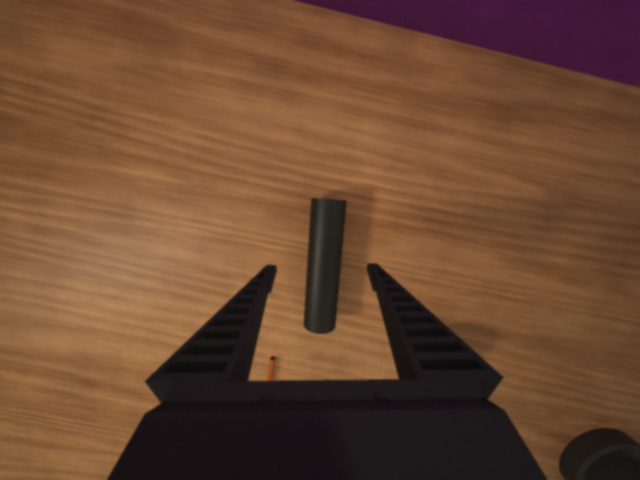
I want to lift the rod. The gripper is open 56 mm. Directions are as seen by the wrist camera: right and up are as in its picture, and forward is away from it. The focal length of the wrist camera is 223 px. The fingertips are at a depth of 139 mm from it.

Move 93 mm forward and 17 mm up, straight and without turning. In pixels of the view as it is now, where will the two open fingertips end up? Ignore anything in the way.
[294, 240] and [348, 239]

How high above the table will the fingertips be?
-13 mm

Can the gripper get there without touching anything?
No.

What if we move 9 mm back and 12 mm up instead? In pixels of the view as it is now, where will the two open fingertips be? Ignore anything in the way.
[273, 249] and [369, 248]

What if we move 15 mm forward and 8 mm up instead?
[281, 252] and [361, 251]
